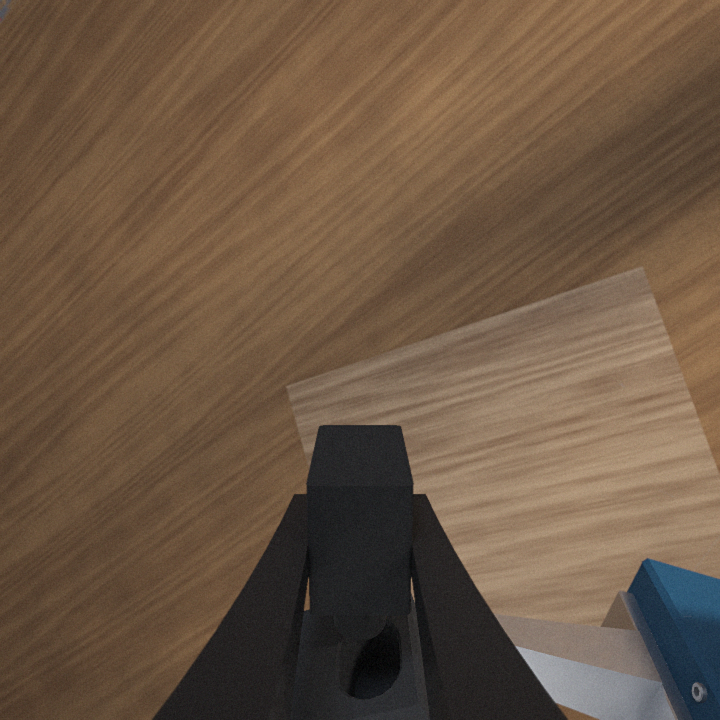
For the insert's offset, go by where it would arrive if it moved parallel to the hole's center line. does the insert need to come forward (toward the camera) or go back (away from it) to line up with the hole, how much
forward, 5.7 mm
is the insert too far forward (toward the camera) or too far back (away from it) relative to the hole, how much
too far back, 5.7 mm
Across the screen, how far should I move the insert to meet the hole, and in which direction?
2.0 mm to the left
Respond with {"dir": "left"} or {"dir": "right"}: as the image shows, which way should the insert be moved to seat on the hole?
{"dir": "left"}
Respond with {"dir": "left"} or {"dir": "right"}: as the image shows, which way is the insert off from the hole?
{"dir": "right"}
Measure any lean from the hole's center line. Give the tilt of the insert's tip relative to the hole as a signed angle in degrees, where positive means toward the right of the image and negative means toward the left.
-18°
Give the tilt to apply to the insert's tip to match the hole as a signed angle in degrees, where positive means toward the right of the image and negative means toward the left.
+18°
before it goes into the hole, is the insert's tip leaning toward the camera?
yes
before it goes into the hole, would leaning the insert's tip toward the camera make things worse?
yes
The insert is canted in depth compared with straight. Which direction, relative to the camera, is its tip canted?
Toward the camera
